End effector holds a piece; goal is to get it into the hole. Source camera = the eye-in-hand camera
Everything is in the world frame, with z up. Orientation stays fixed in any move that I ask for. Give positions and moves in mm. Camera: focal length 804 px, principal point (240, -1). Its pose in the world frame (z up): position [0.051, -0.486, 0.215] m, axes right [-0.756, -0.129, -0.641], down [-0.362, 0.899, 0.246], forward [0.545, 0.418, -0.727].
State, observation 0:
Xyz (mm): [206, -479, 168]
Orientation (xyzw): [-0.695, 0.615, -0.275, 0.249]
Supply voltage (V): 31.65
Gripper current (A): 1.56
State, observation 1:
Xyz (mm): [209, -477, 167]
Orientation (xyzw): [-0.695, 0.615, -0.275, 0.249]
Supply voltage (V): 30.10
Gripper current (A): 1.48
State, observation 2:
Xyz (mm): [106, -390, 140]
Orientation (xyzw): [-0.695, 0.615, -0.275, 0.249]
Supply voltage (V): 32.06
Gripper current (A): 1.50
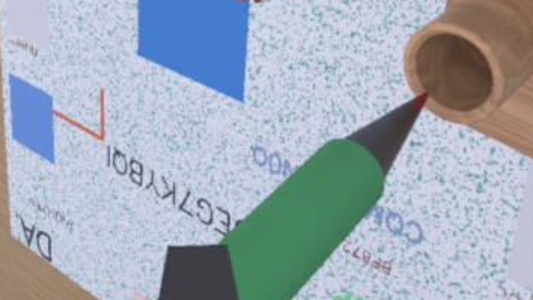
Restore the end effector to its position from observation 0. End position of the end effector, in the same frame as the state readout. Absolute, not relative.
[206, -479, 168]
